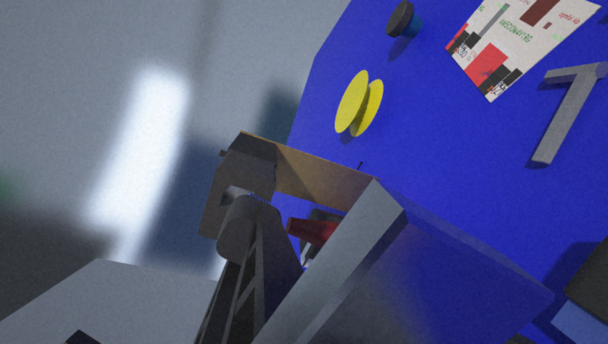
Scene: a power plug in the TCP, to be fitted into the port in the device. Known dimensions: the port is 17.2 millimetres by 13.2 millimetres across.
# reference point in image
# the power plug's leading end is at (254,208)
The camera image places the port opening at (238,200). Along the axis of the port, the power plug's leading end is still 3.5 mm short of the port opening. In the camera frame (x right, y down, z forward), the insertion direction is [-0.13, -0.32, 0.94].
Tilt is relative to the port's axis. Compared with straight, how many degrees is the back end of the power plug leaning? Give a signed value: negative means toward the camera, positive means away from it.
-5°
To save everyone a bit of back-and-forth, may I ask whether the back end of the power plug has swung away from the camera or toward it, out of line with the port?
Toward
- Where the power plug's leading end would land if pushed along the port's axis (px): (255,204)
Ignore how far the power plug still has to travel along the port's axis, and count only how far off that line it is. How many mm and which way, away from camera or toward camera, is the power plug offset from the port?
1.1 mm away from the camera.
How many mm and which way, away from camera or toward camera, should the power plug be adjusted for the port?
1.1 mm toward the camera.
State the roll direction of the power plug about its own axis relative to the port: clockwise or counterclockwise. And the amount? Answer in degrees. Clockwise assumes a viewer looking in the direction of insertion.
10 degrees clockwise
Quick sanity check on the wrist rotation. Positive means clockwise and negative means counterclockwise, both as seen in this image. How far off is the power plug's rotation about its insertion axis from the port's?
10°
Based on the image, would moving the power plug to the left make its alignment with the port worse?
No
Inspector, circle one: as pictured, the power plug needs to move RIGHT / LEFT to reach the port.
Left
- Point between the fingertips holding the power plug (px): (251,230)
